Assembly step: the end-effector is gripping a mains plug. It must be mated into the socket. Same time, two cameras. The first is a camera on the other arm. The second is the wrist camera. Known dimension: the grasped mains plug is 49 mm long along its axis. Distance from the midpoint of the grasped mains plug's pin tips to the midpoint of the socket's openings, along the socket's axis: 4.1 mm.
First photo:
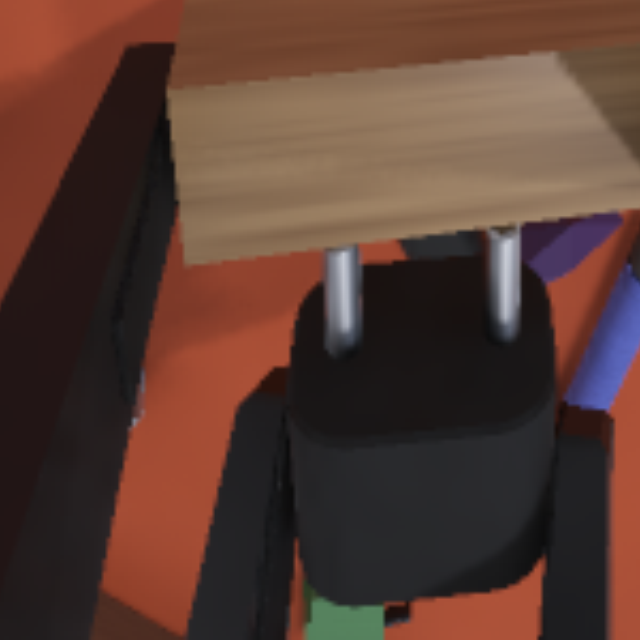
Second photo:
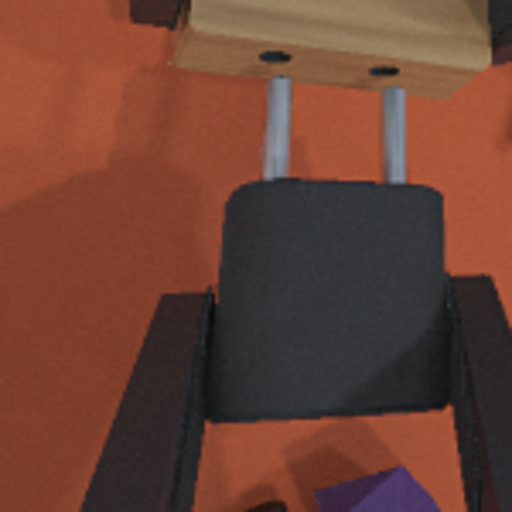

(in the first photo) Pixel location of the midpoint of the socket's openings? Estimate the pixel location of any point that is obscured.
x=414, y=187
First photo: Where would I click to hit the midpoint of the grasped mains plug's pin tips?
x=421, y=227
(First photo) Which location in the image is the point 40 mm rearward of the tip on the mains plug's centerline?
x=426, y=454
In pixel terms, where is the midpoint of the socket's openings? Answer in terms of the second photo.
x=331, y=64
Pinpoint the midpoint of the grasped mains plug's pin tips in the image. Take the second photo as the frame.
x=338, y=84
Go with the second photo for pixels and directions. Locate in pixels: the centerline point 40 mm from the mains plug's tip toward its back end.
x=330, y=347
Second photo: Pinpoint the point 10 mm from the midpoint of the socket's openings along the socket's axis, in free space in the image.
x=328, y=121
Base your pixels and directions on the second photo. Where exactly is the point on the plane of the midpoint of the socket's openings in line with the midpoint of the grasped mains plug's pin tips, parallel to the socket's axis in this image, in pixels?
x=339, y=61
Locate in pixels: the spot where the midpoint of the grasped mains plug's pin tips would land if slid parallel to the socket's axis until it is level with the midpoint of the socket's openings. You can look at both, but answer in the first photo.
x=421, y=201
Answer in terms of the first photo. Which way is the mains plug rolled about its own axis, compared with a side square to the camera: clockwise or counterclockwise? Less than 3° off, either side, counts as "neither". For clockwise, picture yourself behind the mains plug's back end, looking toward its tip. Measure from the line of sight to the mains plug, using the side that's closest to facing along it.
neither
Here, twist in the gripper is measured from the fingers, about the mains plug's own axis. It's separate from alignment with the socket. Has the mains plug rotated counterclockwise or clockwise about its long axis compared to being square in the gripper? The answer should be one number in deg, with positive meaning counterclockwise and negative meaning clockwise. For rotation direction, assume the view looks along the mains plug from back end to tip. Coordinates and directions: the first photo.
-14
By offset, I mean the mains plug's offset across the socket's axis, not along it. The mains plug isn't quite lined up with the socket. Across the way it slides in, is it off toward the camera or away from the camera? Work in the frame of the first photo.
toward
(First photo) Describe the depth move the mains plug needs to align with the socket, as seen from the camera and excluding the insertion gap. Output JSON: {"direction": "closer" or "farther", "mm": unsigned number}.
{"direction": "farther", "mm": 2}
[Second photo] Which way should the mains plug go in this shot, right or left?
It should go left.
